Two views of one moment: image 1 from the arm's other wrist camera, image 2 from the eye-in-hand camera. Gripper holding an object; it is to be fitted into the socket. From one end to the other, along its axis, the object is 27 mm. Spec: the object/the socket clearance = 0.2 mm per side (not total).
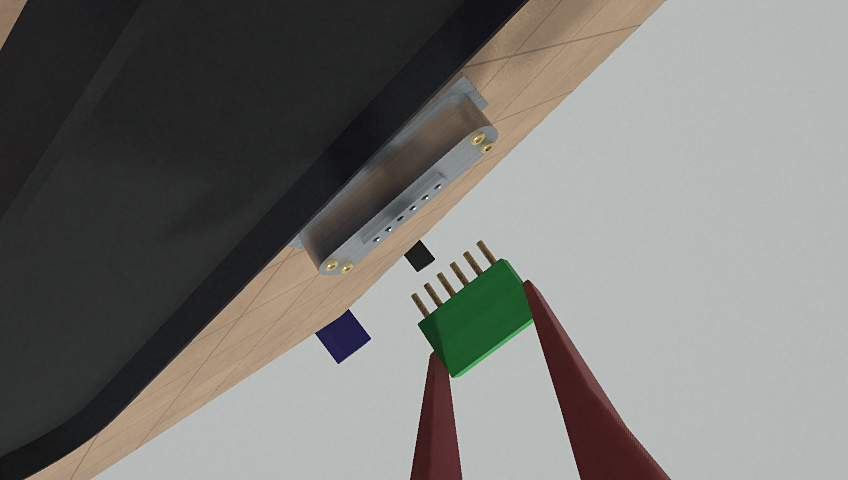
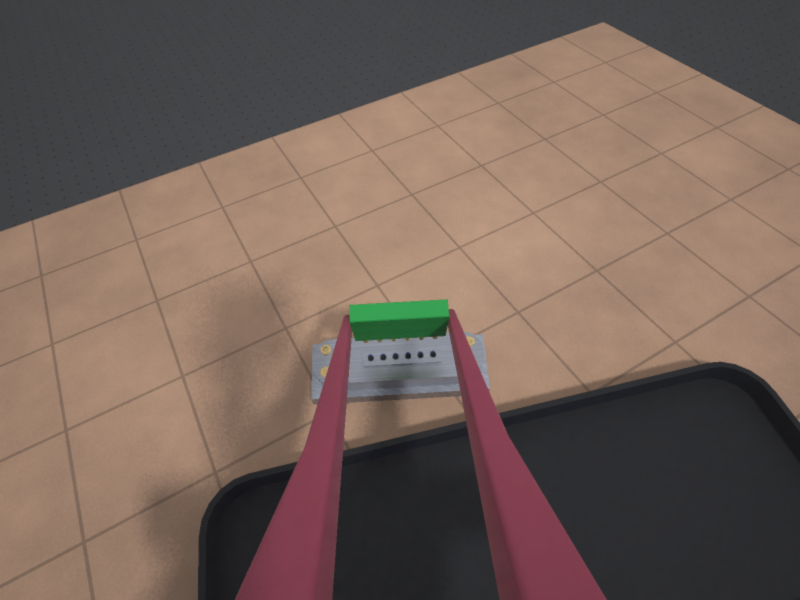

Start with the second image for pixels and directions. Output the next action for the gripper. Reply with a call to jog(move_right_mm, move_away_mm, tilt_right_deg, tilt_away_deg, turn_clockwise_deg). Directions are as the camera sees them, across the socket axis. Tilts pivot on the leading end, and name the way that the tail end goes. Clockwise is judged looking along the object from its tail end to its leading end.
jog(0.0, -0.1, 0, 0, 0)
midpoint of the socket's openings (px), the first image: (406, 213)
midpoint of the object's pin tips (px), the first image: (445, 269)
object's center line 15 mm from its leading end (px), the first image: (474, 310)
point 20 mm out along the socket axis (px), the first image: (442, 265)
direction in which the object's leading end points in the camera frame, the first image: [-0.54, -0.78, 0.33]
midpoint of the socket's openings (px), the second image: (401, 355)
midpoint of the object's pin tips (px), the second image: (400, 338)
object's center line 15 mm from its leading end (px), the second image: (399, 324)
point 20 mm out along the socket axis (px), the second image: (400, 340)
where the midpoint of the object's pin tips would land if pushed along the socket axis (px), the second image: (401, 355)
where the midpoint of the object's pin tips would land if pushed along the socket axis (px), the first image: (406, 213)
